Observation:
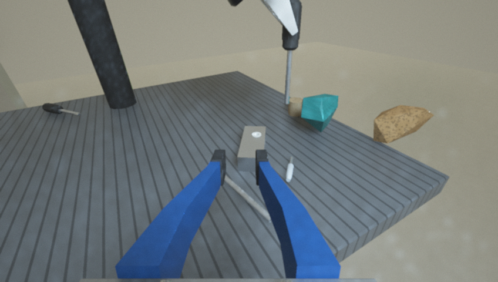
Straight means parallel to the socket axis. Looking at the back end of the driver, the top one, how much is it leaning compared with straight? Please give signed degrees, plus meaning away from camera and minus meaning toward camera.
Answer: +4°

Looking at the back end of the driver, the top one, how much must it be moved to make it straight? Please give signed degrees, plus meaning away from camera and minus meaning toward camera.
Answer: -4°

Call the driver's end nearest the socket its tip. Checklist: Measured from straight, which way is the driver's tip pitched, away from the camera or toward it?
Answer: The tip is pitched 4° toward the camera.

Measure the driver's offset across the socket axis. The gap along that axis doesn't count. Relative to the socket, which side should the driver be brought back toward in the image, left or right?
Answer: Left

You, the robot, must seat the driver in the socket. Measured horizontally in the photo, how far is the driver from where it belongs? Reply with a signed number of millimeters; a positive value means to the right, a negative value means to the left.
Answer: +37.7 mm

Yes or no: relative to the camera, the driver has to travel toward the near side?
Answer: No

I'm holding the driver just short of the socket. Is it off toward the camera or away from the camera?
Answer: It's off toward the camera.
